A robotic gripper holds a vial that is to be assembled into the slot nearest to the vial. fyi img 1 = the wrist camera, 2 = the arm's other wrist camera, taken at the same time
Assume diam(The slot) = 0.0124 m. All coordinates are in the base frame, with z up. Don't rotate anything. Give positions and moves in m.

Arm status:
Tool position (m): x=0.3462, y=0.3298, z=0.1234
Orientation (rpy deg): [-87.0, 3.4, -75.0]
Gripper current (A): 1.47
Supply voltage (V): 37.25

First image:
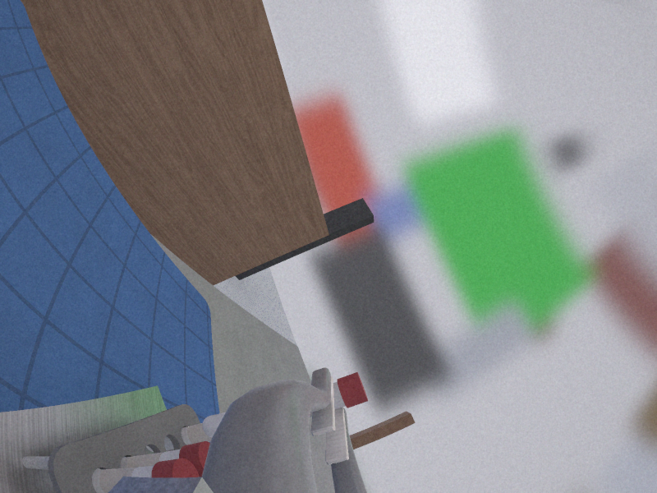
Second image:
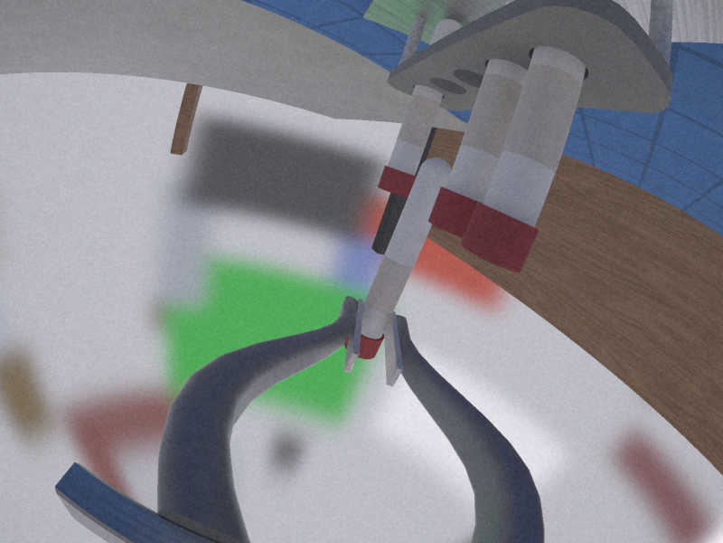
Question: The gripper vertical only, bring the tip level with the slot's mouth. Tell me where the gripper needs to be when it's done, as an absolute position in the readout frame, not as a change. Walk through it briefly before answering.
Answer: Now at x=0.3462, y=0.3298, z=0.1234
Move by x=0.0000, y=0.0000, z=-0.0245
x: 0.3462 + 0.0000 = 0.3462
y: 0.3298 + 0.0000 = 0.3298
z: 0.1234 - 0.0245 = 0.0989
Answer: x=0.3462, y=0.3298, z=0.0989
